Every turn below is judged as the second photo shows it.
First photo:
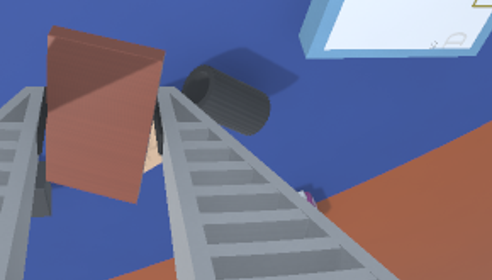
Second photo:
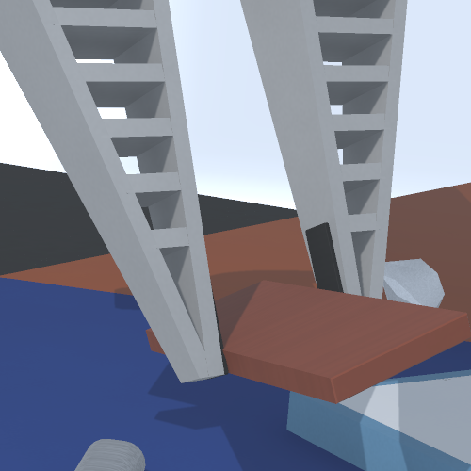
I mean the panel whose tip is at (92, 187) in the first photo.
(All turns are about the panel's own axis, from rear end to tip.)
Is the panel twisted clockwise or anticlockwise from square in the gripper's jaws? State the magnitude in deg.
15° anticlockwise

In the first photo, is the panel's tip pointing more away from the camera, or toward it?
away

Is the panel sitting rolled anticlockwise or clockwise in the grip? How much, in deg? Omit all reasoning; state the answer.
15° anticlockwise
